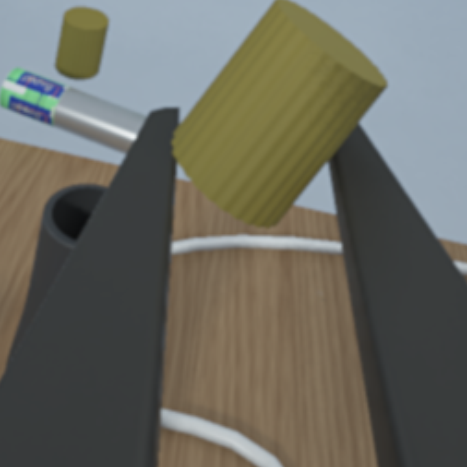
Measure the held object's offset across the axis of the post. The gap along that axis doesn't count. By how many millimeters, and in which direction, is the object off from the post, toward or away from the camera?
8.8 mm toward the camera
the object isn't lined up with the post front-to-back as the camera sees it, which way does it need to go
back, away from the camera
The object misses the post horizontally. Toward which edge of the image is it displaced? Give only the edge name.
right
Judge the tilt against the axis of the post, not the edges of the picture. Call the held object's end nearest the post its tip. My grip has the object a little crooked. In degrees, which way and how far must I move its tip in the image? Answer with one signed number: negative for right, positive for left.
-22.4°
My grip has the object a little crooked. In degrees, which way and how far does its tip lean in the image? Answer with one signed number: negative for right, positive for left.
22.4°
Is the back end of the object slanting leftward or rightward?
It slants rightward.
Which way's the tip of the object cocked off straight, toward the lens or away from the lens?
Toward
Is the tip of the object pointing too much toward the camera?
Yes
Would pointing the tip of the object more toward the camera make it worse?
Yes
